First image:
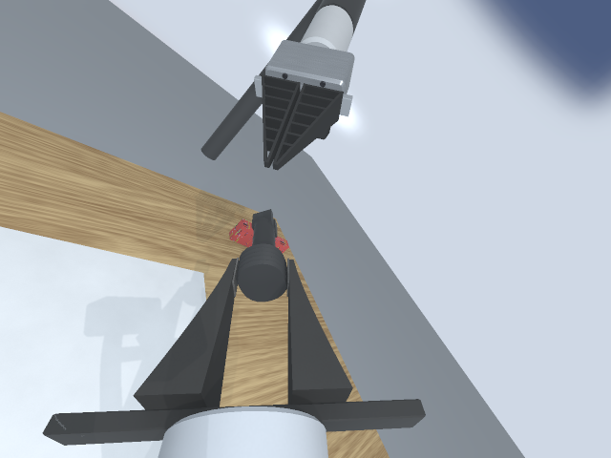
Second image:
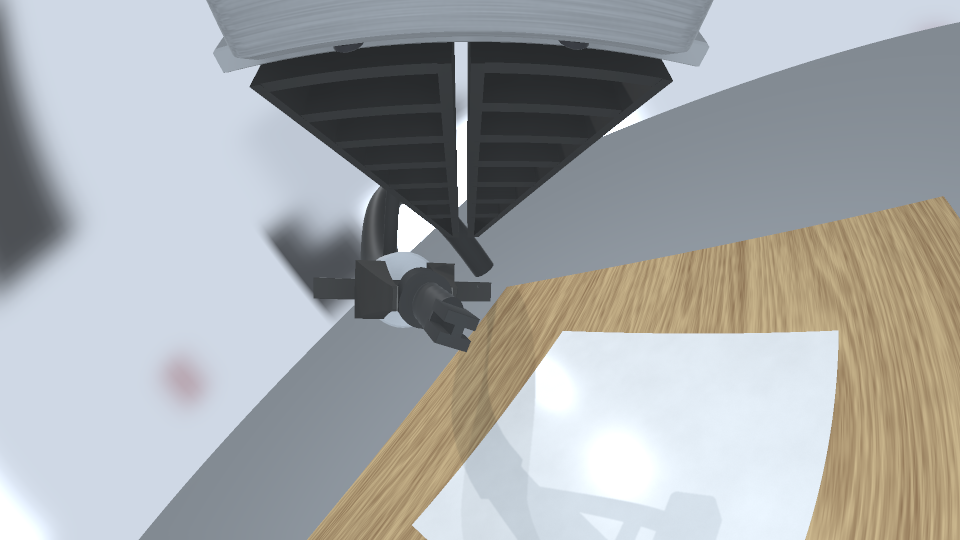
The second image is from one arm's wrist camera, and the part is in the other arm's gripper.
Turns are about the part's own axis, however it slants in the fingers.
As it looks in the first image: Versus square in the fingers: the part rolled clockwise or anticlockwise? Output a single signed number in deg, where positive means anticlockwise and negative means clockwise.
19
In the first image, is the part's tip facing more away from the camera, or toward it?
Away
